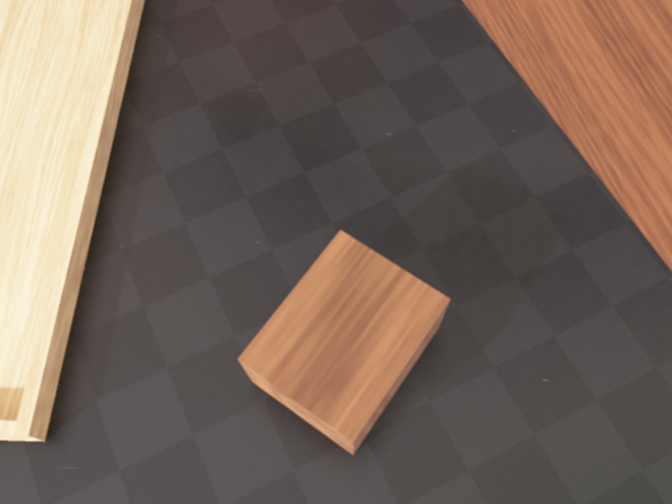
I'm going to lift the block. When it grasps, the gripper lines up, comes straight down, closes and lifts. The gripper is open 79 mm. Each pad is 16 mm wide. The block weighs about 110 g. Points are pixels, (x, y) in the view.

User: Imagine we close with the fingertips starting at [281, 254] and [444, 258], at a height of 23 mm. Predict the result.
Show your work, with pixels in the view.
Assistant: Way in: clear.
The fingers overlap it by 19 mm from their tips.
They meet a corner or a slope.
That's too steep for friction to hold.
Answer: It slips out as the fingers close.
